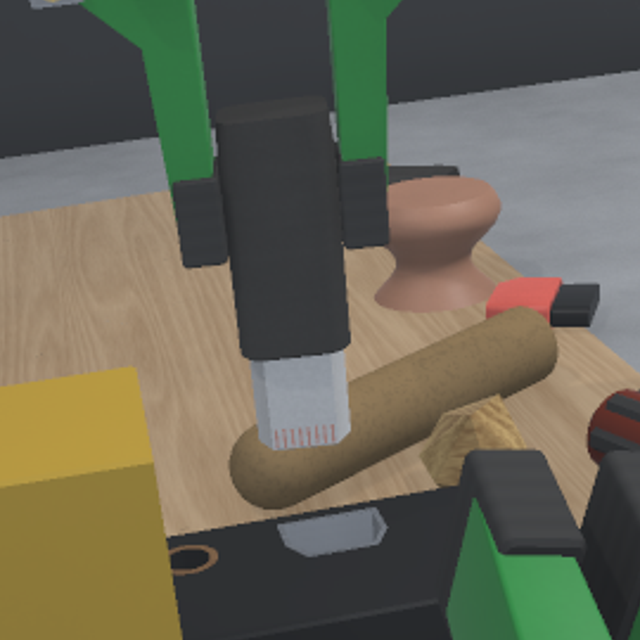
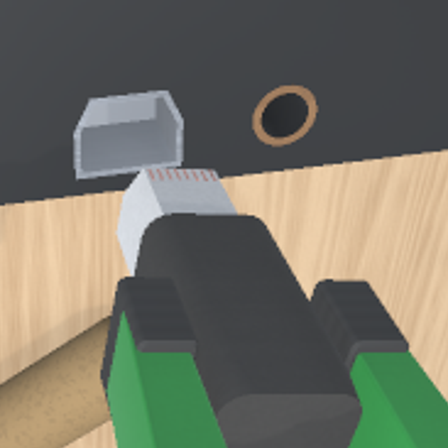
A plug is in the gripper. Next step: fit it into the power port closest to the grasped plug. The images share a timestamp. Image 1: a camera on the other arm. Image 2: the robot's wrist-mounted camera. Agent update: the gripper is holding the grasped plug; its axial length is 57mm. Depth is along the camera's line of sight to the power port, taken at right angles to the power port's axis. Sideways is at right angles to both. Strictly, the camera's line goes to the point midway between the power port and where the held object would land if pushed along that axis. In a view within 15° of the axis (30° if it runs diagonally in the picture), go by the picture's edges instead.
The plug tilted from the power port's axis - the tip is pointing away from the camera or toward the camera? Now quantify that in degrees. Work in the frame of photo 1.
0 deg

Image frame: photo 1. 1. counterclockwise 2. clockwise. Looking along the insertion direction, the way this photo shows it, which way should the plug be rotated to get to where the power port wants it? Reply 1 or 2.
1

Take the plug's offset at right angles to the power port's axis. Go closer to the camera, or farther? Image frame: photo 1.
Closer.

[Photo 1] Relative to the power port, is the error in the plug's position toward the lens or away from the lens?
Away from the lens
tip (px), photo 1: (304, 434)
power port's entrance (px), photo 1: (334, 533)
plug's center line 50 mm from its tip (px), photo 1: (276, 155)
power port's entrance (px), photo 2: (128, 134)
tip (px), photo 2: (171, 201)
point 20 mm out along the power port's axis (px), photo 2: (152, 191)
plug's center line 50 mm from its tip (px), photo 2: (261, 403)
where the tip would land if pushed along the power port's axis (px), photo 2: (146, 146)
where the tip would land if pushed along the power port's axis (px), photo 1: (314, 529)
